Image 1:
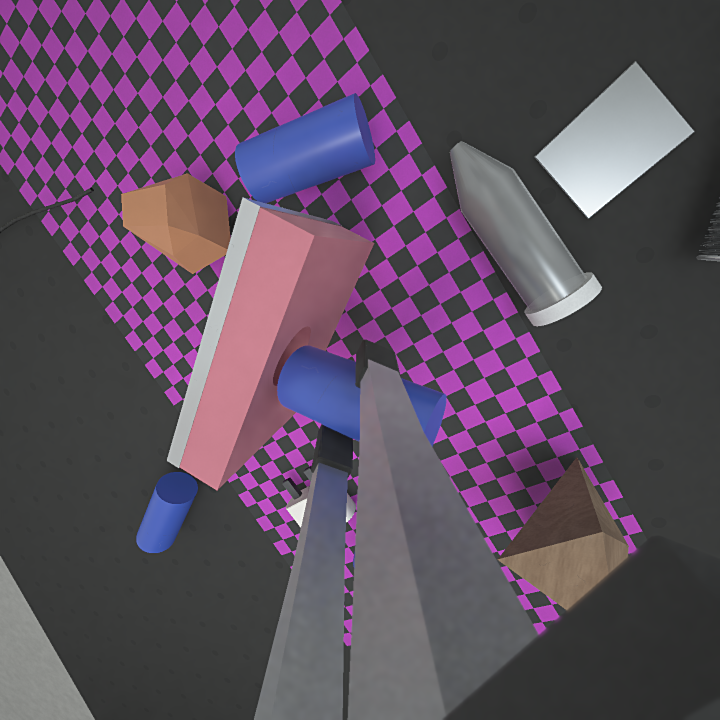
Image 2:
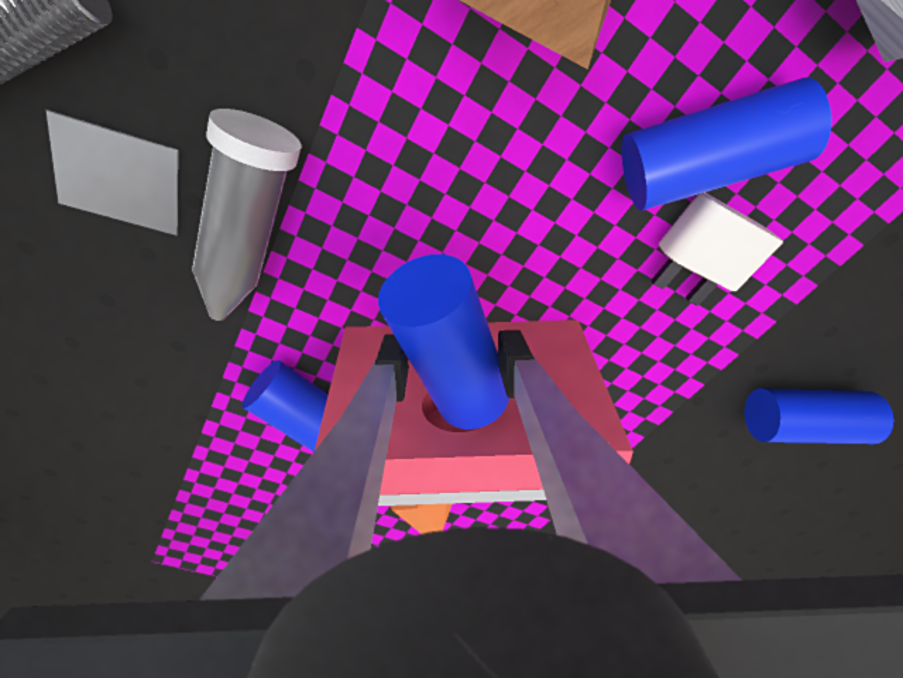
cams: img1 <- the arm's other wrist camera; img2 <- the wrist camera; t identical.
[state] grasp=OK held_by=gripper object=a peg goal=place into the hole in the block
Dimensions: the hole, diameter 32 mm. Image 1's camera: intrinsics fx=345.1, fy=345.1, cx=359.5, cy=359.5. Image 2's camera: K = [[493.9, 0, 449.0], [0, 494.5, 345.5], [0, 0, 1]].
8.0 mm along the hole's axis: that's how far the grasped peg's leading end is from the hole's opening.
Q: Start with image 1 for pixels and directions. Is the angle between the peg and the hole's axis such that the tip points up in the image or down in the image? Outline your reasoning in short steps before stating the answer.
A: Tip at (300,376)
50 mm back along its center line: (397,416)
If it were straight, that would be at (394,430)
The difference has a component of 13.4 px up in the image
At about 2.35 px/mm, that's 13.4 / 2.35 = 5.7 mm
Its back end leans asin(5.7 / 50) = 7° that way, so its tip points down in the image
Answer: down
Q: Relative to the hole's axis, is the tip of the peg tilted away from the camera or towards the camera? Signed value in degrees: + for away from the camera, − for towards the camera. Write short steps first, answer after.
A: If it were straight, the peg would be seen about 77° from end-on
It's seen about 58° from end-on
Its back end leans 77 - 58 = 19° towards the camera, so its tip points away from the camera
Answer: 19
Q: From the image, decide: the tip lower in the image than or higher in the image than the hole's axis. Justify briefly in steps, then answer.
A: Tip at (300,376), hole at (292,356)
Gap along the axis ≈ 8.0 mm
Pushed straight in, it lands at (285,368)
Its miss has a component of 14.4 px down in the image
Scale that way ≈ 2.14 px/mm
Offset = 14.4 / 2.14 = 6.7 mm
Answer: lower
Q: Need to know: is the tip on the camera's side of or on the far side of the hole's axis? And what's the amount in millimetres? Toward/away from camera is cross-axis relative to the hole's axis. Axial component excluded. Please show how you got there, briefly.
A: Image 1: tip at (300,376), hole at (292,356)
Image 2: tip at (473,395), hole at (459,404)
Let g be the gap along the axis, d the offset away from image 1's camera, and s the offset downward in image 1
s ≈ 6.7 mm
In image 1 it looks 7.6 mm out along the axis: 0.96 g + 0.27 d - 0.01 s = 7.6
In image 2 it looks 5.9 mm across the axis (right is positive): 0.44 d + 0.9 s = 5.9
Solving: g = 8.1 mm, d = -0.3 mm
Answer: camera's side, 0.3 mm
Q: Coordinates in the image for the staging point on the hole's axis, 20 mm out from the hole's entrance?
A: (329,376)
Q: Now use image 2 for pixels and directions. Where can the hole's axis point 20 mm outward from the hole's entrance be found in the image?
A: (458,368)
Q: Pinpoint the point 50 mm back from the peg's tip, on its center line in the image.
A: (437,319)
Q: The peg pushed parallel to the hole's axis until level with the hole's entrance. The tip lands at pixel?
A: (473,409)
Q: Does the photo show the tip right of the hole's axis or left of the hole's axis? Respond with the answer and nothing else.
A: right
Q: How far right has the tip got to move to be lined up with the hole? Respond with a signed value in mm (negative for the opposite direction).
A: -5.9
